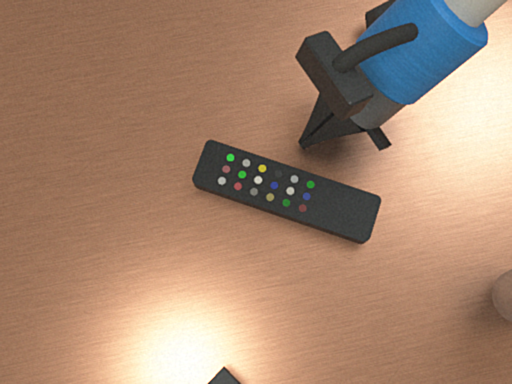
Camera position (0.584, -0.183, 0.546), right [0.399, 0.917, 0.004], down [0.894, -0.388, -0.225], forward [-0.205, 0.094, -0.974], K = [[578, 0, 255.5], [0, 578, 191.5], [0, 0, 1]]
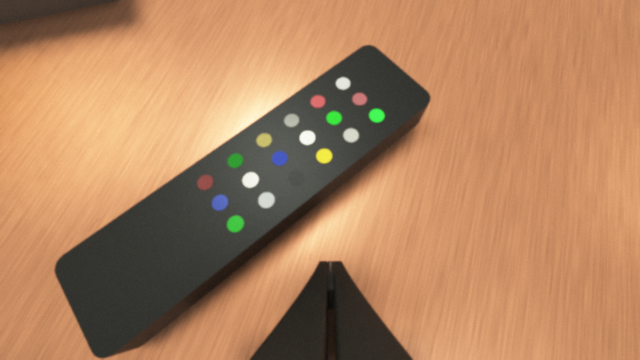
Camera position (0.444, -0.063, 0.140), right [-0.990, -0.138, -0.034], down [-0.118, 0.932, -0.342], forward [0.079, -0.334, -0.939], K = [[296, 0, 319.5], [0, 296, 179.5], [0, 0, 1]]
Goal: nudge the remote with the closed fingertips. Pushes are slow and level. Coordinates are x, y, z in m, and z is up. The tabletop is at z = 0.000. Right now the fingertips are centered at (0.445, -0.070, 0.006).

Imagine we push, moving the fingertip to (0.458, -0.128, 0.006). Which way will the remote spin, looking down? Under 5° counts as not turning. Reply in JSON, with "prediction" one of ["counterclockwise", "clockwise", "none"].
{"prediction": "counterclockwise"}

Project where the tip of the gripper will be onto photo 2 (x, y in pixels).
(320, 147)

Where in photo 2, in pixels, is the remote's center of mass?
(262, 181)

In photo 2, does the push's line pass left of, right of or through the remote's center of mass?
Right of it

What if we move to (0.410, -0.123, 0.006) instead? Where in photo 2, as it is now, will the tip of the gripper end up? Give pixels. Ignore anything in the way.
(416, 167)
